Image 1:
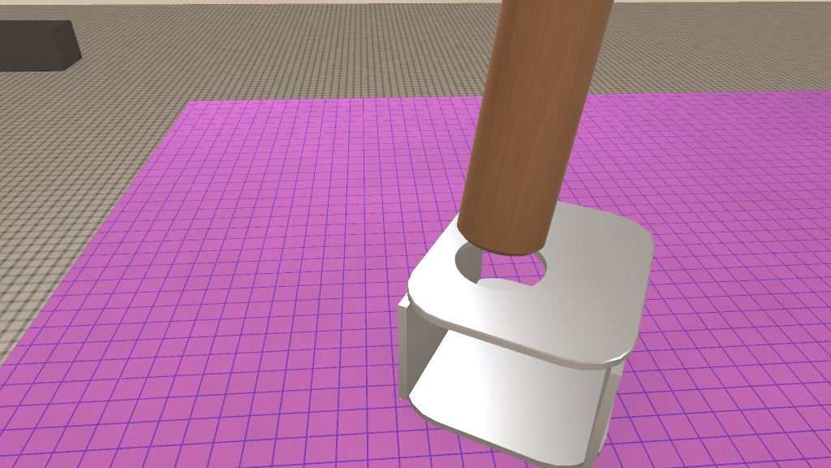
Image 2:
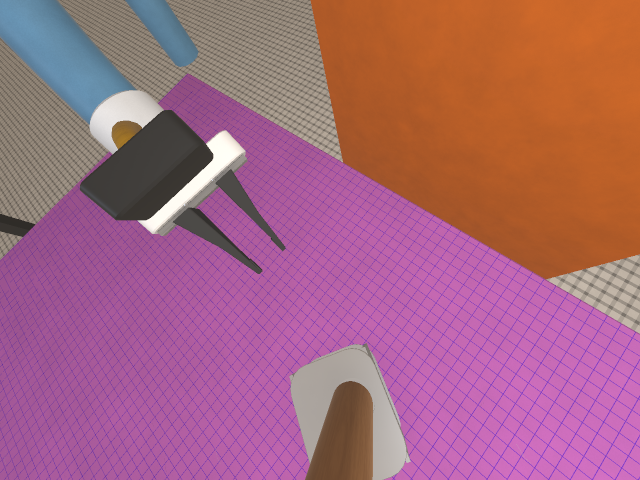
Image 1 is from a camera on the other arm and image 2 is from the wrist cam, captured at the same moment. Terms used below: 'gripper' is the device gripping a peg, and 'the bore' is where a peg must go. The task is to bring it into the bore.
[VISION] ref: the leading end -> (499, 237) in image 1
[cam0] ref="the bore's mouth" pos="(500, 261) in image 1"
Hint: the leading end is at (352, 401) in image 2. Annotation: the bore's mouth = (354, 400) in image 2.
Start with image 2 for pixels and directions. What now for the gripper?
Swing the peg's back end 11° toward the top of the picture, pivoting on its leading end. Move the peg 2 mm toward the bottom of the picture. Then push it straight in.
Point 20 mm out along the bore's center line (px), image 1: (506, 211)
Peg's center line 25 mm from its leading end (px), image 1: (517, 165)
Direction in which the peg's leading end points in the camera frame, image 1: [-0.15, 0.89, 0.43]
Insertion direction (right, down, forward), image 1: [-0.01, 0.83, 0.55]
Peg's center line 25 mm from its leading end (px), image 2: (349, 420)
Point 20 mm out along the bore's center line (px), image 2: (351, 408)
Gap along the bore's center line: 11 mm
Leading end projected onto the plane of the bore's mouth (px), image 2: (353, 397)
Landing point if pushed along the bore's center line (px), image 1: (496, 264)

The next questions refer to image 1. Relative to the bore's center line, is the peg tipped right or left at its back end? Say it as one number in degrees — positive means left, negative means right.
-6

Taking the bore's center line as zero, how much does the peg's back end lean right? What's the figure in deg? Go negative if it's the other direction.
+6

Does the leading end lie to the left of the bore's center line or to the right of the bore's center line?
Left

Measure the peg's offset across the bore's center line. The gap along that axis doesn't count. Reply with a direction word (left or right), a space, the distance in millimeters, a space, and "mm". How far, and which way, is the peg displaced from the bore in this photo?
left 1 mm
